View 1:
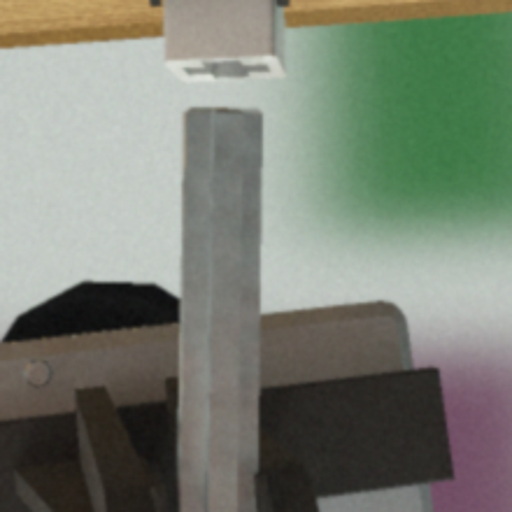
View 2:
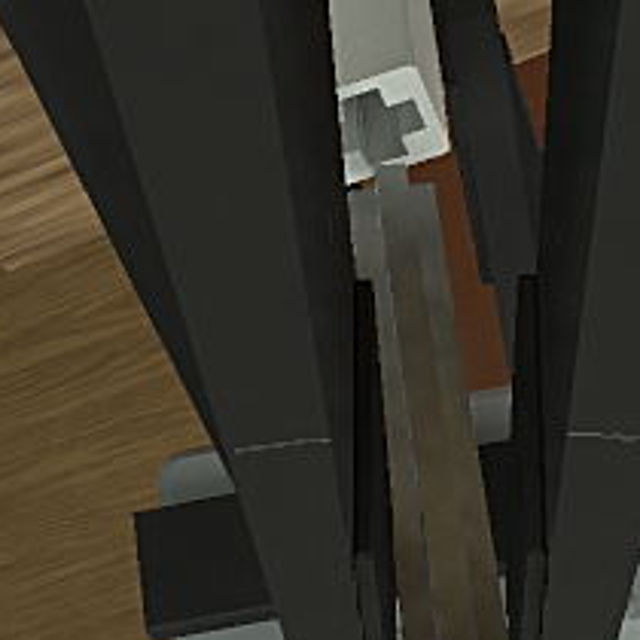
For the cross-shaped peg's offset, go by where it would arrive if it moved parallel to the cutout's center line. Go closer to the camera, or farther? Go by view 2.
Closer.
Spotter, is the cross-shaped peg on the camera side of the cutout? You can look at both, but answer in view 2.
No
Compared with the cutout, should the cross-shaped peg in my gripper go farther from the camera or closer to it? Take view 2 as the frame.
It should go closer to the camera.
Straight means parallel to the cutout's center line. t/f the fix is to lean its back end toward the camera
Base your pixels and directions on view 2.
false
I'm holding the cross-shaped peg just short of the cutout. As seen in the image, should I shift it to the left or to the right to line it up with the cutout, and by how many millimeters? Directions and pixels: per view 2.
To the left, 1 mm
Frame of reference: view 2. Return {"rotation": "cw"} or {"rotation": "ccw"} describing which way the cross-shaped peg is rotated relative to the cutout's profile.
{"rotation": "cw"}
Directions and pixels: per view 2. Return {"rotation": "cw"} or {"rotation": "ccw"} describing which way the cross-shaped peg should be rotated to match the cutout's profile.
{"rotation": "ccw"}
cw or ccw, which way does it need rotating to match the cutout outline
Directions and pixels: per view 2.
ccw
